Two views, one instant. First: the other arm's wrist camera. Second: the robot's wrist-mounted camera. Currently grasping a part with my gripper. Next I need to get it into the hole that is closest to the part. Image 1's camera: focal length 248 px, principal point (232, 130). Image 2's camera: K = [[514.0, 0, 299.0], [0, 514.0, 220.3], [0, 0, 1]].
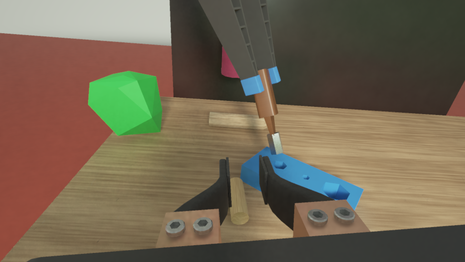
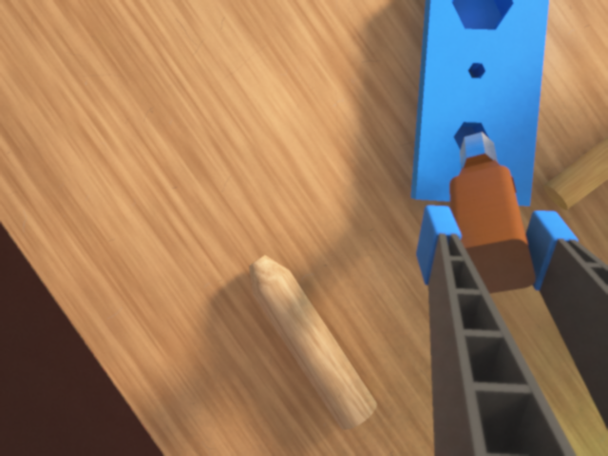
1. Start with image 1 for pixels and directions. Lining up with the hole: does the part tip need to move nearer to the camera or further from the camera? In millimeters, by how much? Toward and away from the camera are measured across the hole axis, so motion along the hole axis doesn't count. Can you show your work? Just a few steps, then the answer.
Image 1: tip at (277, 153), hole at (279, 164)
Image 2: tip at (476, 146), hole at (471, 137)
Let g be the gap along the axis, d the offset away from image 1's camera, and s the offset to the right in image 1
s ≈ -4.4 mm
In image 1 it looks 11.3 mm out along the axis: 0.82 g + 0.57 d + 0.01 s = 11.3
In image 2 it looks 0.7 mm out along the axis: 0.24 g - 0.97 d + 0.02 s = 0.7
Solving: g = 12.3 mm, d = 2.2 mm
Final answer: 2.2 mm nearer
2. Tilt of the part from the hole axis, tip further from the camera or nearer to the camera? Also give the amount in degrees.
18° nearer
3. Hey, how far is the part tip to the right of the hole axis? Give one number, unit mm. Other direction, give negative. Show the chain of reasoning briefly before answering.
Tip at (277, 153), hole at (279, 164)
Gap along the axis ≈ 12.3 mm
Pushed straight in, it lands at (275, 162)
Its miss has a component of 4.3 px to the left
Scale that way ≈ 0.98 px/mm
Offset = 4.3 / 0.98 = 4.4 mm
Final answer: -4.4
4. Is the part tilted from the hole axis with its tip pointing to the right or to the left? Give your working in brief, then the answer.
Tip at (277, 153)
50 mm back along its center line: (266, 105)
If it were straight, that would be at (286, 108)
The difference has a component of 20.6 px to the left
At about 1.04 px/mm, that's 20.6 / 1.04 = 19.8 mm
Its back end leans asin(19.8 / 50) = 23° that way, so its tip points to the right
Final answer: Right
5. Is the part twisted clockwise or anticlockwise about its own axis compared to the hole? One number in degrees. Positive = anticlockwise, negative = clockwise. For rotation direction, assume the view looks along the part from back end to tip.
22
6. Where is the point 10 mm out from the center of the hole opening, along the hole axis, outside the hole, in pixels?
(281, 156)
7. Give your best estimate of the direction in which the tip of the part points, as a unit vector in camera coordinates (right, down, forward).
[0.24, 0.97, 0.09]
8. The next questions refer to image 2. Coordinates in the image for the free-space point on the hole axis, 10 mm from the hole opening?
(476, 135)
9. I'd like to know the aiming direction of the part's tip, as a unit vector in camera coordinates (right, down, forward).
[0.23, -0.53, 0.82]
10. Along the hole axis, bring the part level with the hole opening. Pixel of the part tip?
(469, 148)
